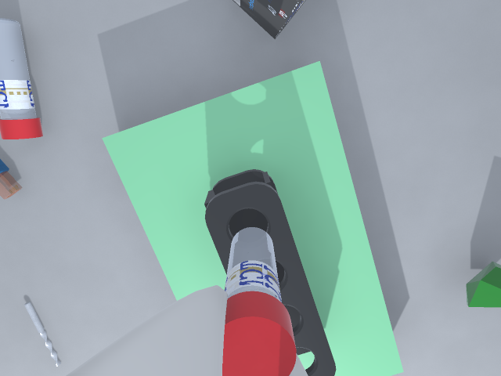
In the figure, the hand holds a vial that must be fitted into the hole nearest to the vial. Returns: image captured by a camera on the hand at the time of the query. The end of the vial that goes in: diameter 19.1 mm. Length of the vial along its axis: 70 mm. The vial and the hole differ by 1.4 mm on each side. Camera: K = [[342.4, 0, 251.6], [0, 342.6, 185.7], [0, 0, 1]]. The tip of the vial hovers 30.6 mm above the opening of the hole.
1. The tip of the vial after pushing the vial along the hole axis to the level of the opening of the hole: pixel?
x=250, y=221
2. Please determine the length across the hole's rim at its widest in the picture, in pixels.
40 px
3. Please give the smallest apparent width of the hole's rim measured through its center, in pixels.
37 px
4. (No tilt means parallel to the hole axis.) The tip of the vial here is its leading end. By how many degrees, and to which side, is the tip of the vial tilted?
2° to the right
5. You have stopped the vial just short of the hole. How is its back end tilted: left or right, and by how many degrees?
Left, 2°
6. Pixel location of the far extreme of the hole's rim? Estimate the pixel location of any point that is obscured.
x=249, y=246
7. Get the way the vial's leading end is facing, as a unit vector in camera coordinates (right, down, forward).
[0.00, -0.24, 0.97]
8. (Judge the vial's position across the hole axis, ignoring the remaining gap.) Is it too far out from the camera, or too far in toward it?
Too far in toward the camera, 3.7 mm.
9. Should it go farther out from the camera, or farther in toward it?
Farther out from the camera, 3.7 mm.
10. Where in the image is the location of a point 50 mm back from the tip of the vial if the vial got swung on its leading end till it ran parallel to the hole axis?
x=257, y=314
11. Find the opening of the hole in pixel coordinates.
x=248, y=228
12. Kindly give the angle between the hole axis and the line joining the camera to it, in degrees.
22°
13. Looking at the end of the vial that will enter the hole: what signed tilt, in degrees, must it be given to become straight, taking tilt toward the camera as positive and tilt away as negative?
2°
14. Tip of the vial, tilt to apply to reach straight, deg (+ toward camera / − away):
2°
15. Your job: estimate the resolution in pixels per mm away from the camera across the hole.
1.7
